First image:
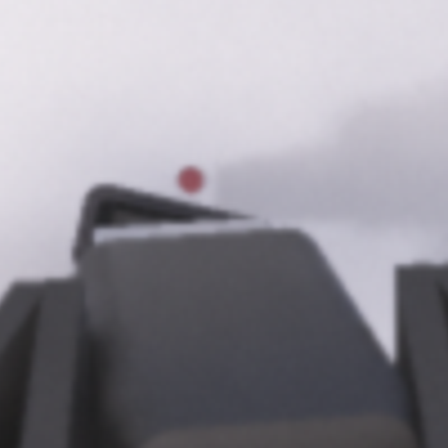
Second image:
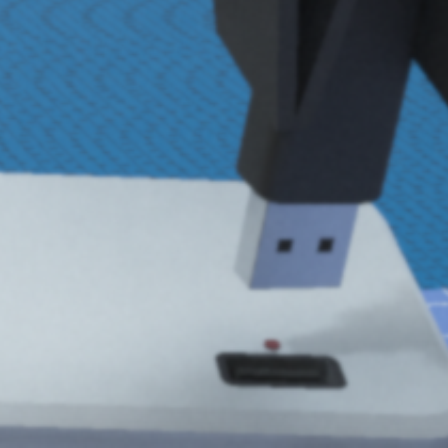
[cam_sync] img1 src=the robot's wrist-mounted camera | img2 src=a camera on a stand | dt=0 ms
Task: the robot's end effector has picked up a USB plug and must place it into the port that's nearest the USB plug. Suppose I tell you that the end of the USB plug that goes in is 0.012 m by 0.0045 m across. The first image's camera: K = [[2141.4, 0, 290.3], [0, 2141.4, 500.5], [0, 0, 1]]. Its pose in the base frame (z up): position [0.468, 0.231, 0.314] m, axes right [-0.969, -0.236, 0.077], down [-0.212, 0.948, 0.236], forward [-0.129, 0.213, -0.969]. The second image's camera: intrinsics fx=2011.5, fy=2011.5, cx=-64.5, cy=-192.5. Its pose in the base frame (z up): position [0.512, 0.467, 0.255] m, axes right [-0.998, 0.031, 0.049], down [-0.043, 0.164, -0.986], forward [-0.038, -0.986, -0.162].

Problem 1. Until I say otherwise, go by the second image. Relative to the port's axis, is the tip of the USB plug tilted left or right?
left

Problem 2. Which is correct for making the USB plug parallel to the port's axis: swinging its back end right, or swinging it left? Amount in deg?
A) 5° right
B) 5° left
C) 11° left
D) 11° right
B

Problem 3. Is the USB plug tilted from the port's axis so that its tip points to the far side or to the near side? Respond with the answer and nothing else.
near side

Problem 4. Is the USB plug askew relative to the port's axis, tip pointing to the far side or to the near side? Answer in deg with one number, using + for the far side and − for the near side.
-2

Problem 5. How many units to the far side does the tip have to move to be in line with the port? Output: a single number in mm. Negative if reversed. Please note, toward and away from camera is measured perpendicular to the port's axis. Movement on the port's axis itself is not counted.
-2.1

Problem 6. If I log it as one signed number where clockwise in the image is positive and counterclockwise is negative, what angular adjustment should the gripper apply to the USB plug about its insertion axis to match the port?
16°

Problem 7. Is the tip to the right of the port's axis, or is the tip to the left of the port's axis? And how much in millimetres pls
left, 0.5 mm
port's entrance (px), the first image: (174,247)
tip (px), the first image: (182,254)
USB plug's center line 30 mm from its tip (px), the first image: (234,388)
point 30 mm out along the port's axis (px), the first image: (173,365)
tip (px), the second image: (286,280)
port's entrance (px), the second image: (280,370)
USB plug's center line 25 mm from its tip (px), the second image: (330,81)
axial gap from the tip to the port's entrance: 10.6 mm
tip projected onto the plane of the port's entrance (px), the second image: (277,360)
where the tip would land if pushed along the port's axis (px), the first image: (182,219)
